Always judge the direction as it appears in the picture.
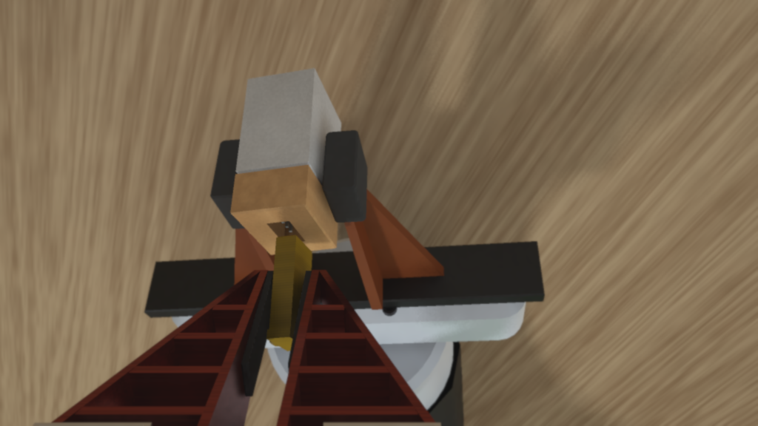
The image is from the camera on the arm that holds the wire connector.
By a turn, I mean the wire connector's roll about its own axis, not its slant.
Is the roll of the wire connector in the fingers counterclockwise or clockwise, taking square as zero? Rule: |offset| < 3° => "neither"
Counterclockwise

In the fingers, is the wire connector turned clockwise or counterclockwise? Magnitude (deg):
Counterclockwise, 15°
